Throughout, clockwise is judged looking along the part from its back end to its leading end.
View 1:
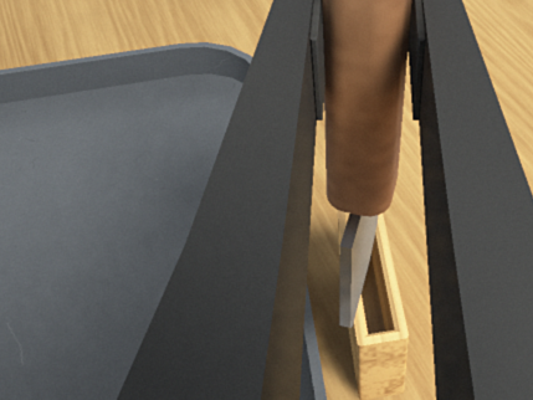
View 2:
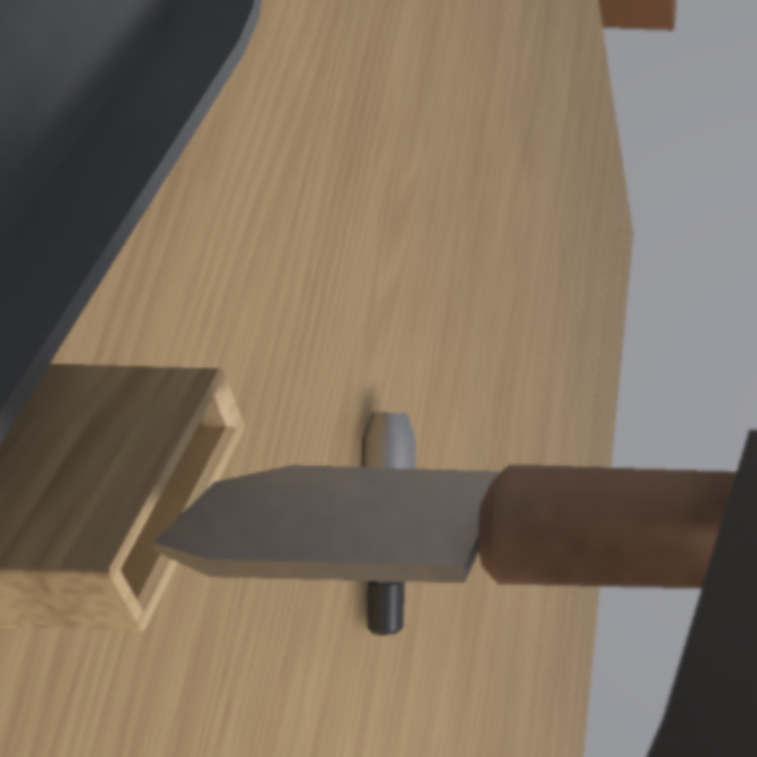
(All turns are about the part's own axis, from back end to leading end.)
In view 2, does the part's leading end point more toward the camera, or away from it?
Away
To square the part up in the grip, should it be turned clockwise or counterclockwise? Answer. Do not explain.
Counterclockwise
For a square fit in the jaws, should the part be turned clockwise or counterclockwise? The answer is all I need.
Counterclockwise
